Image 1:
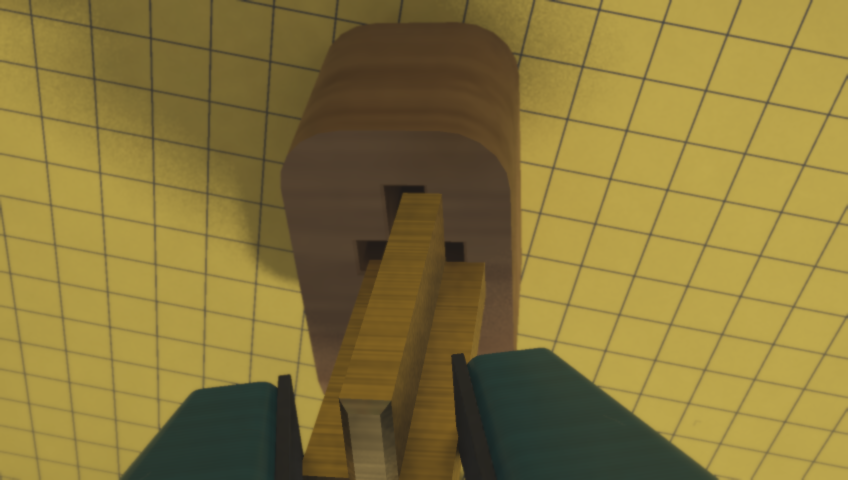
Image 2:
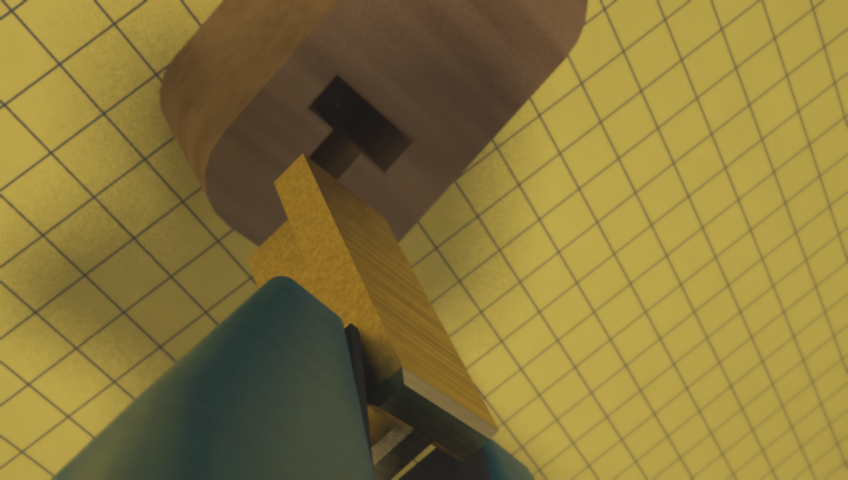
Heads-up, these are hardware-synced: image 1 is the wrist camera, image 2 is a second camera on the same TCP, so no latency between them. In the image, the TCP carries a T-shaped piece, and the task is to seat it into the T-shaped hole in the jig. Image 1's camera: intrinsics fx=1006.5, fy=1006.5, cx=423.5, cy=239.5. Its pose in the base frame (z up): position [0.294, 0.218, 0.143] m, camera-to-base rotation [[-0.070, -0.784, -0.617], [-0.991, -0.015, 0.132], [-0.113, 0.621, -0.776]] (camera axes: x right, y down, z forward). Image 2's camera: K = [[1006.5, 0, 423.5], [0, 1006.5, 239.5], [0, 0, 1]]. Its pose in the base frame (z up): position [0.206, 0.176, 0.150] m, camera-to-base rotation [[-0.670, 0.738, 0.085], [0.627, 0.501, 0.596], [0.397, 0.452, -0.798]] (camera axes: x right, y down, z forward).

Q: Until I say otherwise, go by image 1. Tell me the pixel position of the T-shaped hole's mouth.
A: [407, 232]
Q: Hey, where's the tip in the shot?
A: [426, 241]
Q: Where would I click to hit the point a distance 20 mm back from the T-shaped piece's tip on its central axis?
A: [399, 348]
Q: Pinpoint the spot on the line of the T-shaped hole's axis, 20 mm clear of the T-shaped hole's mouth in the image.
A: [385, 342]
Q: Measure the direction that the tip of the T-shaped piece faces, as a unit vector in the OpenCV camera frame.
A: [0.13, -0.52, 0.85]
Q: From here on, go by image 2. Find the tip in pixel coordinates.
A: [301, 223]
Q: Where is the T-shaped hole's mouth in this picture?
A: [339, 153]
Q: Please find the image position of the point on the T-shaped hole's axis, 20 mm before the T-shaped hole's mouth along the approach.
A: [401, 226]
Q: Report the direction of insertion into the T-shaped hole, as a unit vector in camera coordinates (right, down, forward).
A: [-0.40, -0.45, 0.80]
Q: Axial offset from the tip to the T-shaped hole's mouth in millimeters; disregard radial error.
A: 11.4 mm
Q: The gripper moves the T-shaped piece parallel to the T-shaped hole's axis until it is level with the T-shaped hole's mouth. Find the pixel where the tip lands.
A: [272, 181]
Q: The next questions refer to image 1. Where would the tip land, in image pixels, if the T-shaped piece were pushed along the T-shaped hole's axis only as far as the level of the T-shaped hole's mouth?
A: [436, 183]
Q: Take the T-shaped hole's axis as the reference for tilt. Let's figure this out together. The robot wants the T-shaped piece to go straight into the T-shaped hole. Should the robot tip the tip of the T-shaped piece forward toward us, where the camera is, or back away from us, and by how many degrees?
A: Forward toward us, 7 degrees.
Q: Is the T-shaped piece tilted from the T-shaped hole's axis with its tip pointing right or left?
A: Right
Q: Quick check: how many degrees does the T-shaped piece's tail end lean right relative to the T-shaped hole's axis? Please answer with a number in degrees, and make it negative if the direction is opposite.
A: -2
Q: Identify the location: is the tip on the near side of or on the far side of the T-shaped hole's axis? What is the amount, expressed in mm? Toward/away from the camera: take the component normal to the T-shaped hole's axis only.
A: 8.4 mm to the near side
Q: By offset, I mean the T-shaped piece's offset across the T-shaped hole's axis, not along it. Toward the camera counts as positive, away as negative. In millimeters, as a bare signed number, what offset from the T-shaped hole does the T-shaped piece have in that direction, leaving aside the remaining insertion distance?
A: 8.4
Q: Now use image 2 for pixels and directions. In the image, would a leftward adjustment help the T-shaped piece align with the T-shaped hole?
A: No
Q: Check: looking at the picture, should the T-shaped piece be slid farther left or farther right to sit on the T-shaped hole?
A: Farther right
